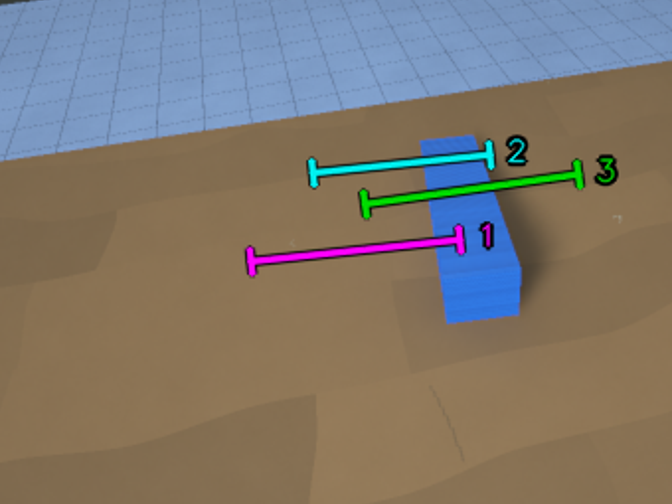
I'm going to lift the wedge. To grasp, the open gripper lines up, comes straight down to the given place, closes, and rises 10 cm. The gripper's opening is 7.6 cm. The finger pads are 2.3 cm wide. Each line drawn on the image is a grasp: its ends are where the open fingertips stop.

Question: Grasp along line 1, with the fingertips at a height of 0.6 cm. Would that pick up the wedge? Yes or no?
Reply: No
